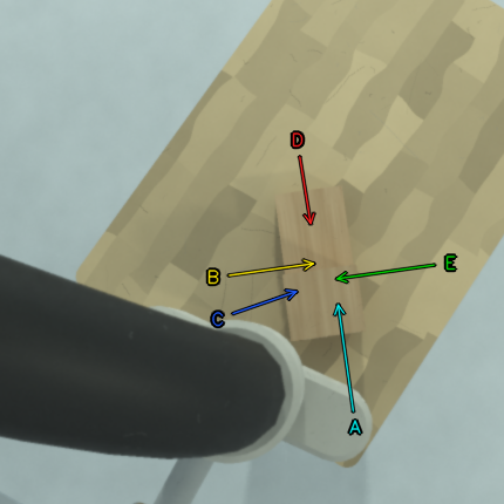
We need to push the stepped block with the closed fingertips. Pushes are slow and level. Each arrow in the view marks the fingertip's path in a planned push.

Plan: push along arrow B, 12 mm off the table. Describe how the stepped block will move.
It slides, and turns clockwise by about 25° (seen from above).

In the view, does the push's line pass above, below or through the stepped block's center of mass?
Above it

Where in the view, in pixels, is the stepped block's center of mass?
(321, 282)

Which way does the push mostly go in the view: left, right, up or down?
right
